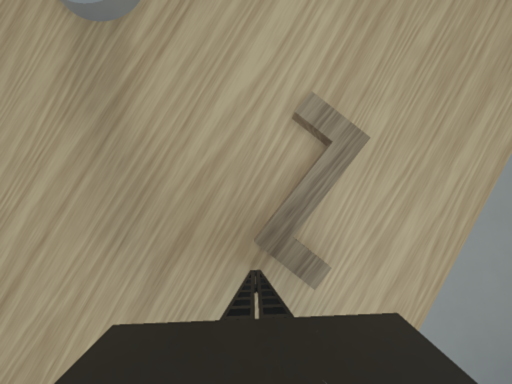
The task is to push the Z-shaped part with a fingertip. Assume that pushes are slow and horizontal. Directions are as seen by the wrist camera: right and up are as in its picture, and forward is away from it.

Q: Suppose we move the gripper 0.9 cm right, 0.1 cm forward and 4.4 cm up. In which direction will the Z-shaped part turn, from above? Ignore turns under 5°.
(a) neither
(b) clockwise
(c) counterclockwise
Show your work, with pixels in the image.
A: The push goes from (255, 272) to (265, 222).
In the image, it goes mostly up.
The center of mass is at (310, 189).
The push's line passes left of the center of mass.
Pushing up, left of the center of mass, turns it clockwise.
Answer: b
